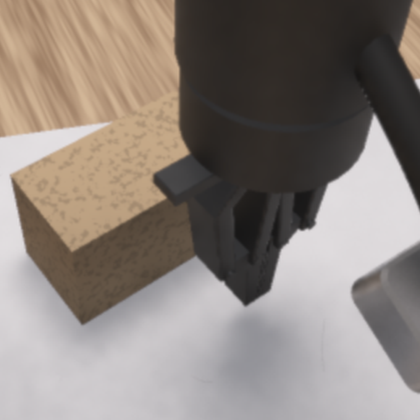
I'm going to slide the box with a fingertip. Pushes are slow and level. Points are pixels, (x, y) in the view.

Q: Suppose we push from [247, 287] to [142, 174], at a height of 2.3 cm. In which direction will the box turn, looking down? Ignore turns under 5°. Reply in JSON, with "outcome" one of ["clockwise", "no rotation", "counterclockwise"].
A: {"outcome": "counterclockwise"}
